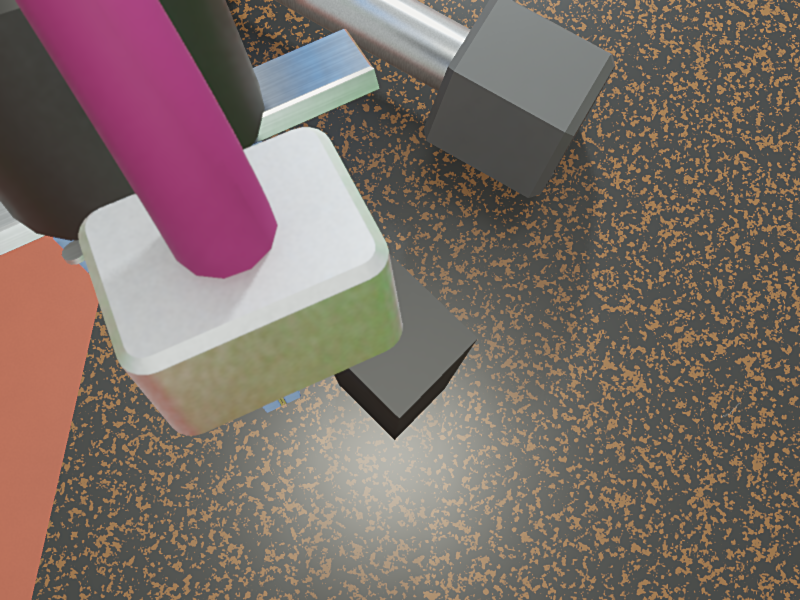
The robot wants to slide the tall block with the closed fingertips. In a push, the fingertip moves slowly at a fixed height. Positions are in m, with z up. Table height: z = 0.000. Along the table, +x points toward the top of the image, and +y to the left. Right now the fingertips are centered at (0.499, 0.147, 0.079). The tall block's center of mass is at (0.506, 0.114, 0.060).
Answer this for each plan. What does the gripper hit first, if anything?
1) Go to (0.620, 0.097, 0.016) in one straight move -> The dumbbell
